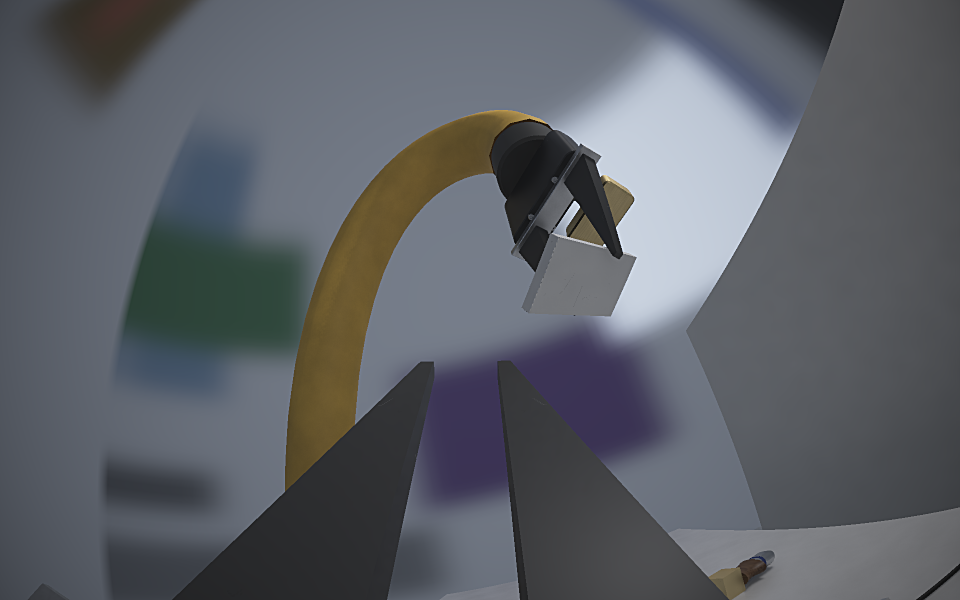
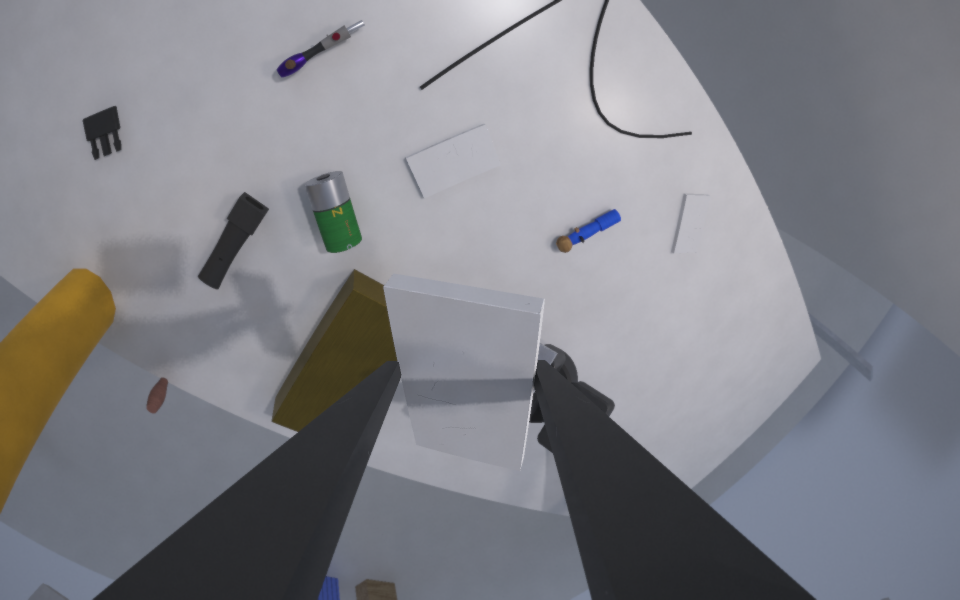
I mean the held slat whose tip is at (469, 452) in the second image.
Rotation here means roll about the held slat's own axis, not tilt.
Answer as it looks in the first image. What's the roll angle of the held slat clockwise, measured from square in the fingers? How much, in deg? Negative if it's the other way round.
-17

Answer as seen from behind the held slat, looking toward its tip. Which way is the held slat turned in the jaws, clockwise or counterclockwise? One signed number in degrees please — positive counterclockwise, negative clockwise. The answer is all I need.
-17

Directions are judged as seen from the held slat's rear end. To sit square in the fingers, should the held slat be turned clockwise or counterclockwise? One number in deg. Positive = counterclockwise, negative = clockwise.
17

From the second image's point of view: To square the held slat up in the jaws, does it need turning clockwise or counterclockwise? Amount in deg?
17° counterclockwise
